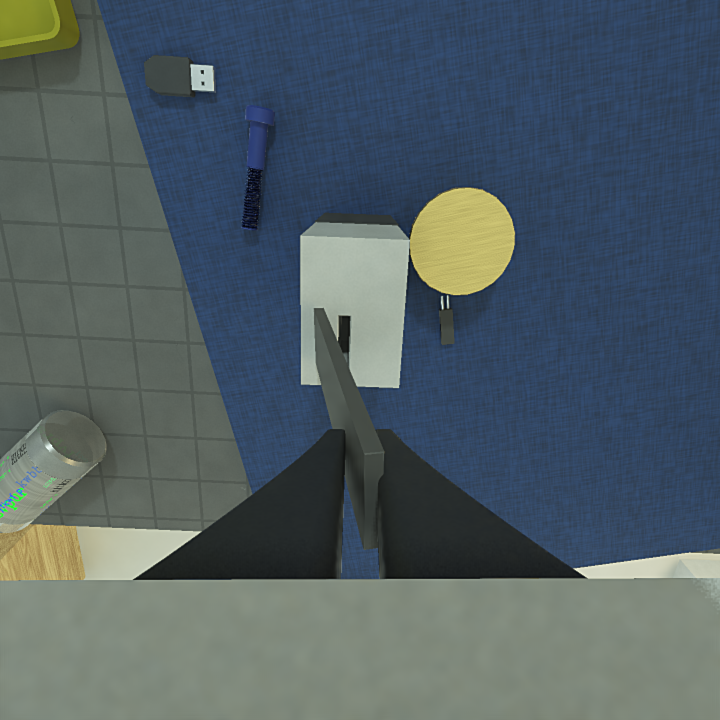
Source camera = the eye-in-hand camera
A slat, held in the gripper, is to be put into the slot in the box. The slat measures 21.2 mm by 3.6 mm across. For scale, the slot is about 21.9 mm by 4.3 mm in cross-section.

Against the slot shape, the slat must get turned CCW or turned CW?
CW
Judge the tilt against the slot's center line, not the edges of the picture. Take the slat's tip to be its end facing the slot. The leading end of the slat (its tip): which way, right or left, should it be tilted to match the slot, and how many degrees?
Right, 10°
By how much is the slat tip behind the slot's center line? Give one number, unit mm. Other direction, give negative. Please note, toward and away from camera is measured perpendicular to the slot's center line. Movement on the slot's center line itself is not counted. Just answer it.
-2.4
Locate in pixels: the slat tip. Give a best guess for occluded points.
[319, 335]
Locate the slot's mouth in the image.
[343, 344]
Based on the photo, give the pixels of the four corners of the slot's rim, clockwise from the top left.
[338, 316], [350, 316], [348, 371], [337, 371]
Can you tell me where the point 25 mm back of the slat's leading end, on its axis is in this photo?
[327, 360]
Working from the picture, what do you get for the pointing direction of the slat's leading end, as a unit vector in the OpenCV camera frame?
[-0.18, -0.36, 0.92]
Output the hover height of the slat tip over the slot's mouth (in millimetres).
2.4 mm
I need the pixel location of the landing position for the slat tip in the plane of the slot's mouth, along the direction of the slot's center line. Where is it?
[320, 333]
